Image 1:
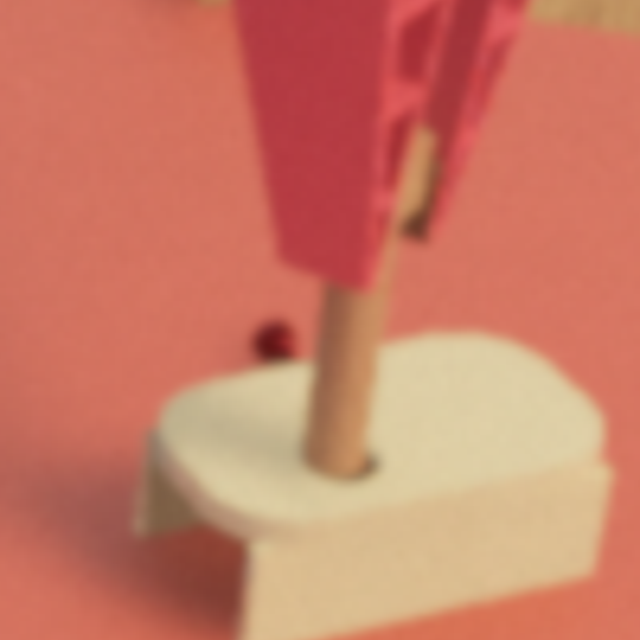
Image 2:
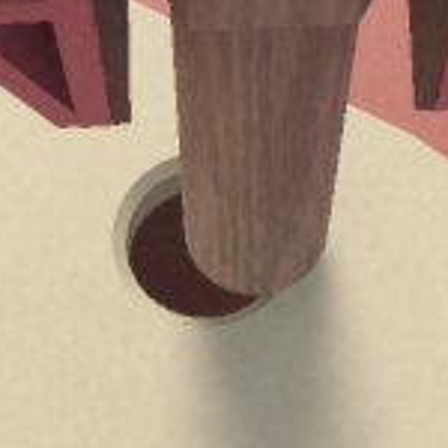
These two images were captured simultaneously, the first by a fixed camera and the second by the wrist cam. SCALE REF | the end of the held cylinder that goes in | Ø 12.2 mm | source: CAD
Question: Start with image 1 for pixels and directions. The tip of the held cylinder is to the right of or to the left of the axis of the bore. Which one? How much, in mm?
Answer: 2 mm left
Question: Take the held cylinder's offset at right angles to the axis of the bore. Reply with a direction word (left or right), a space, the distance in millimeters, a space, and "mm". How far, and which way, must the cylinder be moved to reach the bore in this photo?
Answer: right 2 mm
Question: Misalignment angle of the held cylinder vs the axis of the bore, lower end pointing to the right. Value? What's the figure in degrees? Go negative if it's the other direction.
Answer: 0
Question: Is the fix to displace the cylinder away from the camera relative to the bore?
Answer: Yes
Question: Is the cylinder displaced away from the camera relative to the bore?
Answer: No
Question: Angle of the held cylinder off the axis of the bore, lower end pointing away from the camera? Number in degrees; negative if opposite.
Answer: 0
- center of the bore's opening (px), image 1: (342, 458)
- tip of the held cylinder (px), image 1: (331, 464)
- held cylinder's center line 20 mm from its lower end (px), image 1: (344, 371)
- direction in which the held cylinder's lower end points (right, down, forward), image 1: [-0.02, 0.76, 0.65]
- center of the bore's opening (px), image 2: (204, 238)
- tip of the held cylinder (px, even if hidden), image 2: (255, 232)
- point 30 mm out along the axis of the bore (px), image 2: (199, 91)
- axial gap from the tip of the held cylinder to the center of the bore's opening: 1 mm
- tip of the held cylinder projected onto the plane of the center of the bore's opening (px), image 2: (255, 236)
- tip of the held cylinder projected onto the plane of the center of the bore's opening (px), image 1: (330, 468)
